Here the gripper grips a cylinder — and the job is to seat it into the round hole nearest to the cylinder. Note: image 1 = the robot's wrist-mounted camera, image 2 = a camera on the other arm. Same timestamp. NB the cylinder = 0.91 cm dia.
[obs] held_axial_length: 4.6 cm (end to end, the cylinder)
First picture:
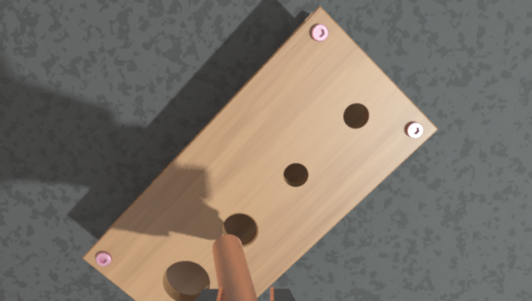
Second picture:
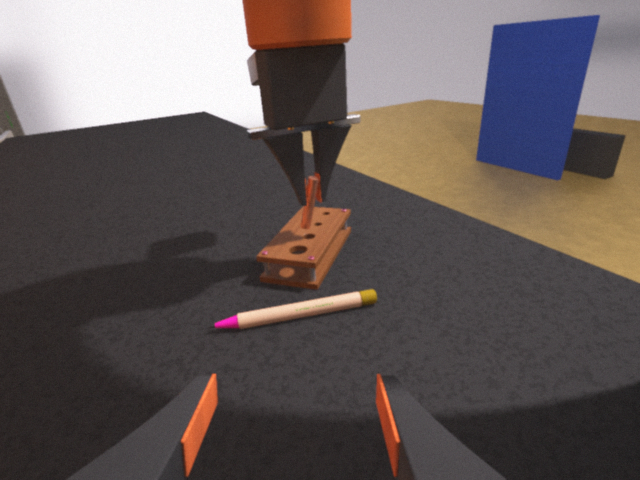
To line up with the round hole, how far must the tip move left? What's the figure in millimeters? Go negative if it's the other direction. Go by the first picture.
-2.8

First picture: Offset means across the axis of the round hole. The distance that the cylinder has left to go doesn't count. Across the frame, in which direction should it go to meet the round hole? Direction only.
right

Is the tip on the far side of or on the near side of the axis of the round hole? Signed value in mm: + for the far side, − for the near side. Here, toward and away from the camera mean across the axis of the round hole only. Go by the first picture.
1.5

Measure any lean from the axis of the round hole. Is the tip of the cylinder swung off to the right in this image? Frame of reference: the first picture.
No.

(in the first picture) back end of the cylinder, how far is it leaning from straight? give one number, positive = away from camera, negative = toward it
+3°

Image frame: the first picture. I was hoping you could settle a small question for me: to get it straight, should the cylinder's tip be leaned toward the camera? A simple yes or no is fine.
No
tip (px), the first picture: (227, 247)
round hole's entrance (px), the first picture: (239, 230)
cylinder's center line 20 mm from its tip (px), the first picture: (236, 289)
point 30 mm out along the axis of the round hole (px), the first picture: (231, 279)
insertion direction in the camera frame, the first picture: [0.00, -0.22, 0.97]
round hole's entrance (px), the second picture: (308, 236)
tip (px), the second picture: (305, 226)
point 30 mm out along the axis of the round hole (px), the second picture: (306, 205)
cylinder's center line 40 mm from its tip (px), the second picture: (312, 184)
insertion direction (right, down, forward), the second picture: [0.07, 0.89, 0.46]
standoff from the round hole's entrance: 10.4 mm
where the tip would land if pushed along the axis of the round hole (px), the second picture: (306, 237)
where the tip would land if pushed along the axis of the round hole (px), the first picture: (230, 232)
